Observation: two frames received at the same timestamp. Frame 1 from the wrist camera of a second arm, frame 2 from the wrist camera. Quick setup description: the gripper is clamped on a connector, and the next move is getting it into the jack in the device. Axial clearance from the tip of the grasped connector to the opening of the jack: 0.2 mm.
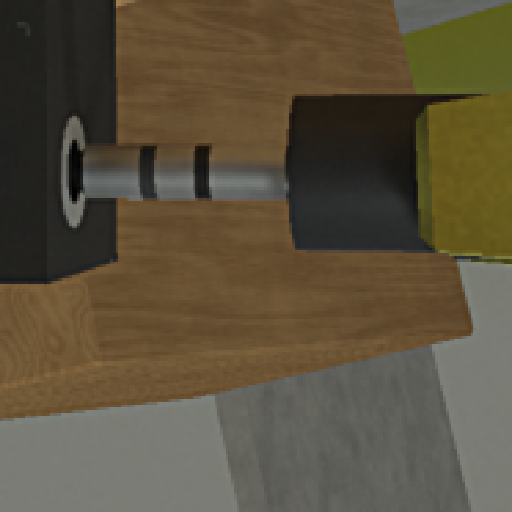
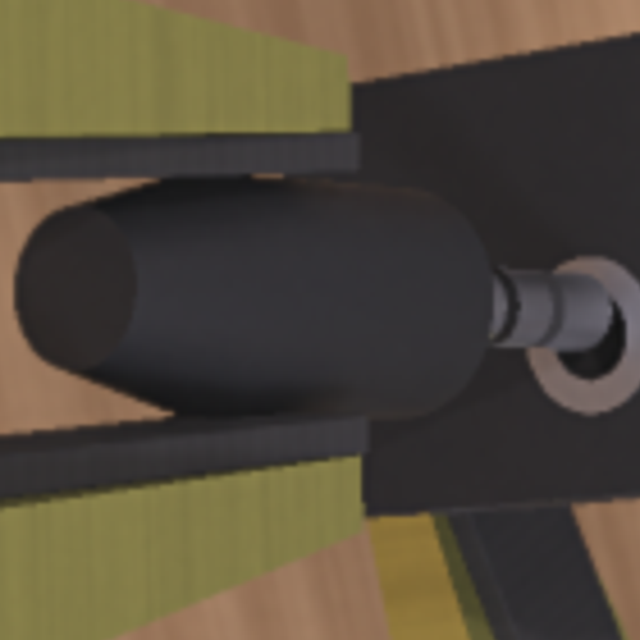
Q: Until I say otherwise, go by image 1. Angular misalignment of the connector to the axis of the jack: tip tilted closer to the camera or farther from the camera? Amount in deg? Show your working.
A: If it were straight, the connector would be seen about 77° from end-on
It's seen about 78° from end-on
Its tail end leans 78 - 77 = 1° farther from the camera, so its tip points closer to the camera
So: Closer, 1 deg
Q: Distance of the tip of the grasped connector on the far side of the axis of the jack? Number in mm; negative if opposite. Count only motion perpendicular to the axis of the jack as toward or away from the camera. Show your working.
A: Image 1: tip at [79, 171], jack at [73, 171]
Image 2: tip at [586, 311], jack at [590, 334]
Let g be the gap along the axis, d the offset away from image 1's camera, and s the offset downward in image 1
s ≈ 0.0 mm
In image 1 it looks 0.4 mm out along the axis: 0.97 g + 0.23 d = 0.4
In image 2 it looks -1.1 mm across the axis (down is positive): -1.0 d - 0.08 s = -1.1
Solving: g = 0.2 mm, d = 1.1 mm
So: 1.1
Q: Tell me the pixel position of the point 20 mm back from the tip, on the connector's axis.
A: [392, 173]
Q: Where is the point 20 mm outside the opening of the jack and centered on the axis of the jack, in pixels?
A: [387, 172]
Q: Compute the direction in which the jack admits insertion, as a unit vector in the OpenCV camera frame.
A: [-0.97, 0.03, 0.25]
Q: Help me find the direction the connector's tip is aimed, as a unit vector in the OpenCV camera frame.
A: [-0.97, 0.02, 0.24]
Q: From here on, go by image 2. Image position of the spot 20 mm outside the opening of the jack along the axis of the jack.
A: [317, 332]
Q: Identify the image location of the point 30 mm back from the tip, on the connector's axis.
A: [155, 291]
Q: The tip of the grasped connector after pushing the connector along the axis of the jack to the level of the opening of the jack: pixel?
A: [588, 311]
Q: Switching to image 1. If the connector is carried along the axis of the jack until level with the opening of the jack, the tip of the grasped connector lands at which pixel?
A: [77, 171]
